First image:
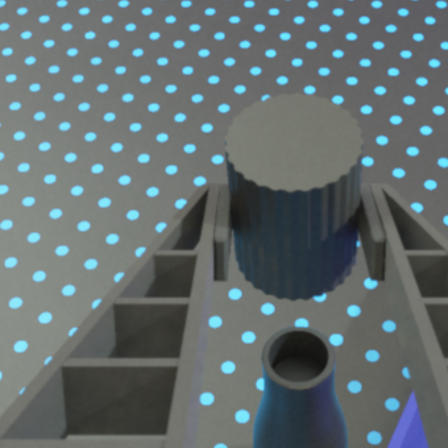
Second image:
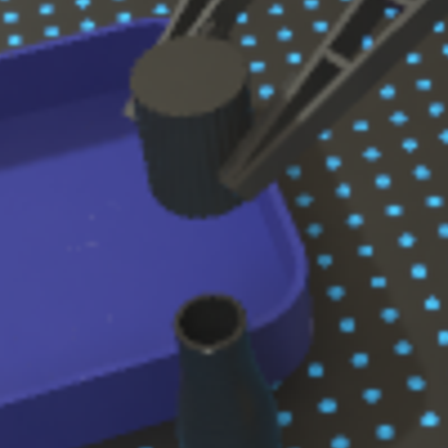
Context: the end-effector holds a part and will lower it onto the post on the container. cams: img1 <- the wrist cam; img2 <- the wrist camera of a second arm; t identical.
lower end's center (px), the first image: (296, 250)
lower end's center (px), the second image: (204, 177)
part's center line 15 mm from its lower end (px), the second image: (195, 122)
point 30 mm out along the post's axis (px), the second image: (193, 225)
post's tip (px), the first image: (298, 355)
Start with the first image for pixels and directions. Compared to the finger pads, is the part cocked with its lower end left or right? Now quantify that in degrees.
2° right
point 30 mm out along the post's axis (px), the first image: (296, 267)
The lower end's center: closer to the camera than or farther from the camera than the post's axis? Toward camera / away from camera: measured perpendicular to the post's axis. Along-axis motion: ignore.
closer
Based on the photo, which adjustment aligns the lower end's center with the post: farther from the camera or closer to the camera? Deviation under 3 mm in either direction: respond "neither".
farther
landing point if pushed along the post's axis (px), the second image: (225, 308)
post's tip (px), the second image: (210, 320)
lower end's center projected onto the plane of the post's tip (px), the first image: (298, 373)
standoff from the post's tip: 40 mm
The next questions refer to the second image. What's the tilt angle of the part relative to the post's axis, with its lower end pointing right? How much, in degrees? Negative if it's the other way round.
0
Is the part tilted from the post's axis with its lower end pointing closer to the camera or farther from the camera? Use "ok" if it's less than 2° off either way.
ok
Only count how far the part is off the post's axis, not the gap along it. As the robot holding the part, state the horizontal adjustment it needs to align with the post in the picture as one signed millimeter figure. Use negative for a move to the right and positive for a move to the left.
+3 mm
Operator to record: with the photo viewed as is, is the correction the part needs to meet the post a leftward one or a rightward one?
Leftward
